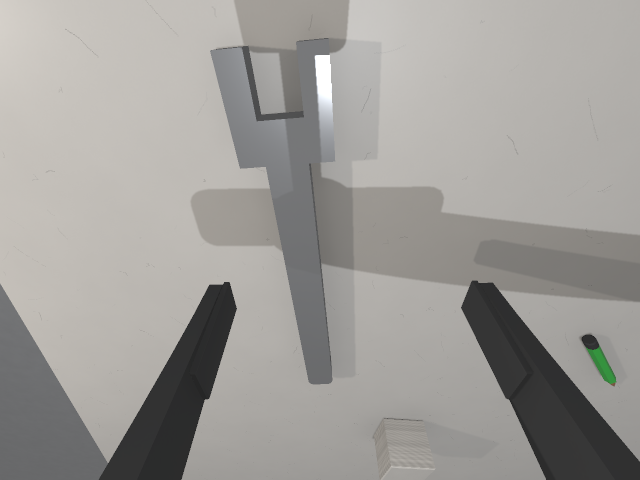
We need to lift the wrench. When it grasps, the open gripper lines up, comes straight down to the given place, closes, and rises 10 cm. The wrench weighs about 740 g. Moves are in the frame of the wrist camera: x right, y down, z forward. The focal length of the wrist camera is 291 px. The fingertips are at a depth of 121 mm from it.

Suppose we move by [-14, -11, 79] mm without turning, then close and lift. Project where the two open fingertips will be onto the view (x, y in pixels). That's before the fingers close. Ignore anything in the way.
[247, 257] and [387, 256]

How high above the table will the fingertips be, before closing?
4 mm

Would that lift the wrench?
Yes
